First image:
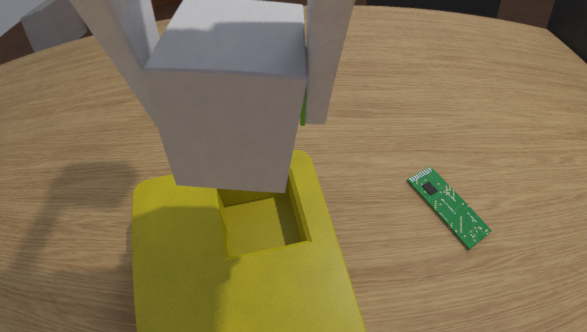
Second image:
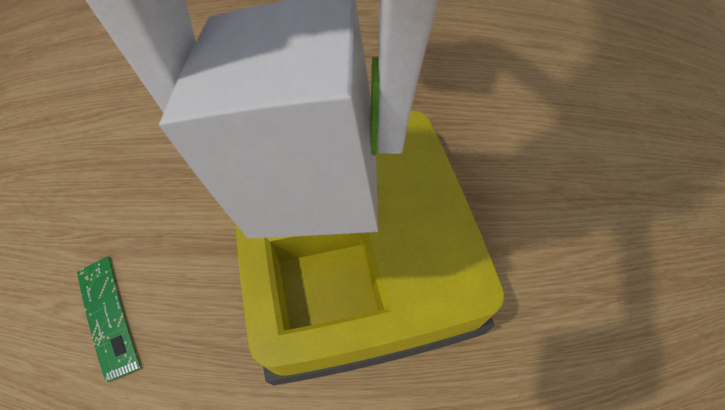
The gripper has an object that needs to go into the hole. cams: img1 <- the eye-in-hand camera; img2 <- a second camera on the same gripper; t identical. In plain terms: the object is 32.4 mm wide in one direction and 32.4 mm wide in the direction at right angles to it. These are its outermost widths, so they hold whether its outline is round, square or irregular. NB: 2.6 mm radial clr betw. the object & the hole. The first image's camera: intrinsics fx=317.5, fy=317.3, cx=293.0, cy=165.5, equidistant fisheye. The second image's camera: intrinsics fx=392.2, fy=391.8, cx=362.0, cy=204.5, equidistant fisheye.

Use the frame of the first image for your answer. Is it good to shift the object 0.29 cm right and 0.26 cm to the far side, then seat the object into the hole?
No. Tilt the object's tail end 7° left, pivoting on its leading end. Twist it 13° counterclockwise, as seen from its tail end. Then make that move, and guide it straight in.
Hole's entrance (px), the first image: (258, 211)
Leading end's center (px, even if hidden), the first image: (235, 147)
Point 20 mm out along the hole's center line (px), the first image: (253, 190)
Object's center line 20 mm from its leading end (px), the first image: (234, 102)
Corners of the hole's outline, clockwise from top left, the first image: (215, 186), (288, 171), (307, 239), (225, 256)
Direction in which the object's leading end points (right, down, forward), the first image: [-0.12, 0.57, 0.81]
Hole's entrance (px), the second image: (323, 272)
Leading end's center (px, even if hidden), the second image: (314, 180)
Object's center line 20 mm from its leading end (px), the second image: (294, 129)
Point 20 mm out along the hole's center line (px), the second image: (318, 249)
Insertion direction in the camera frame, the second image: [0.00, 0.53, 0.85]
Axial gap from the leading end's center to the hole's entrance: 5.47 cm
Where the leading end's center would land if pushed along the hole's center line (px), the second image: (329, 264)
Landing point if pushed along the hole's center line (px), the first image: (253, 217)

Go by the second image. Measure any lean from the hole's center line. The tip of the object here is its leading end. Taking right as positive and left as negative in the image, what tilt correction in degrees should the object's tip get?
-7°

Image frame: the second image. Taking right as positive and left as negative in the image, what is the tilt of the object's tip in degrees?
7°
